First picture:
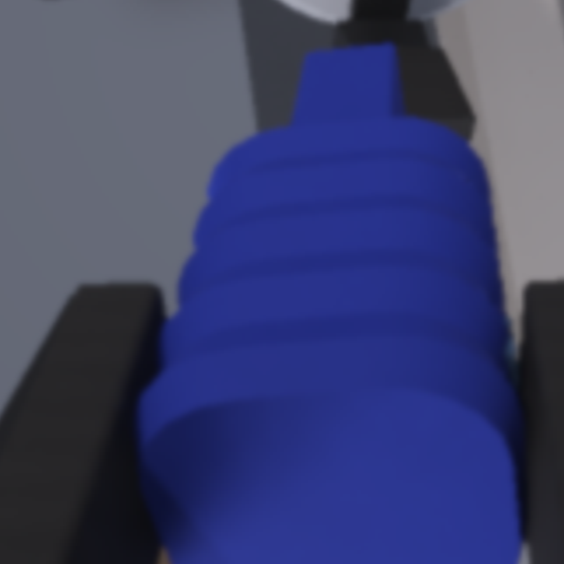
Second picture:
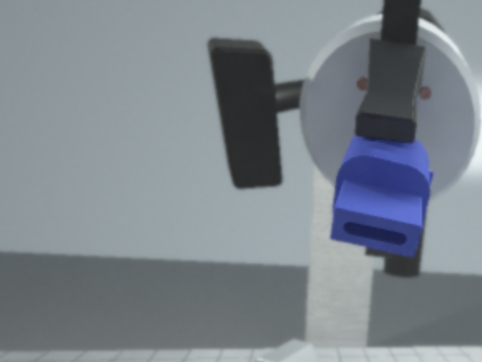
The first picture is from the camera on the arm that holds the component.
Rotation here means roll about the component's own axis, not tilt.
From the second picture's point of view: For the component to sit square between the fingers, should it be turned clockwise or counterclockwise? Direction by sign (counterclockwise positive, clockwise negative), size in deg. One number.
6

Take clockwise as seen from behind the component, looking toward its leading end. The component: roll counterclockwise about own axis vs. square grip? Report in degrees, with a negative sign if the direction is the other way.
6

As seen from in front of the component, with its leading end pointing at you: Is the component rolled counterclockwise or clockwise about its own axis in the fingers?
Clockwise

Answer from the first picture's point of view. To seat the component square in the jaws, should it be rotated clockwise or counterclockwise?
Clockwise
